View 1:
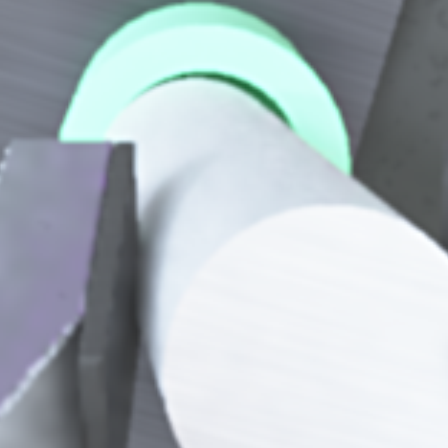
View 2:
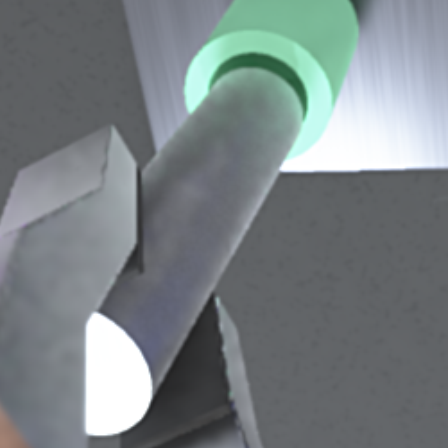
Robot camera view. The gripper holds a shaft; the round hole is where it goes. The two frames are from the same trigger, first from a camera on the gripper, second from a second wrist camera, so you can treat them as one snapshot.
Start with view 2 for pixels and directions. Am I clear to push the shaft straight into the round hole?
Not yet. Tilt the shaft's rear end 3.7° to the right and 2.8° further from the camera, pivoting on its tip. Shift the shaft 1.0 mm to the left and 0.9 mm nearer to the camera. Then slide it straight in.
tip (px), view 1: (193, 177)
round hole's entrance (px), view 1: (203, 170)
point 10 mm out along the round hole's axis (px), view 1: (204, 181)
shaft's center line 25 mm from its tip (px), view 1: (214, 206)
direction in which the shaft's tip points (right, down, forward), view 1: [-0.14, -0.06, 0.99]
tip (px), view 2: (253, 114)
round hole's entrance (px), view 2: (257, 99)
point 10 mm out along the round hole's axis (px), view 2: (247, 117)
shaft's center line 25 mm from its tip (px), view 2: (224, 157)
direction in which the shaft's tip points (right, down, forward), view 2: [0.37, -0.41, 0.84]
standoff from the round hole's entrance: 6.0 mm
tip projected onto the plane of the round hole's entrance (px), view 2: (259, 104)
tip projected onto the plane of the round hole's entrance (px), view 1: (193, 170)
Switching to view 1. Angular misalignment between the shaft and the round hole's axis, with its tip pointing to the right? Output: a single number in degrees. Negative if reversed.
-4.7
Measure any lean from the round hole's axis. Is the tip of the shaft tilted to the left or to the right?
The tip is tilted to the left.
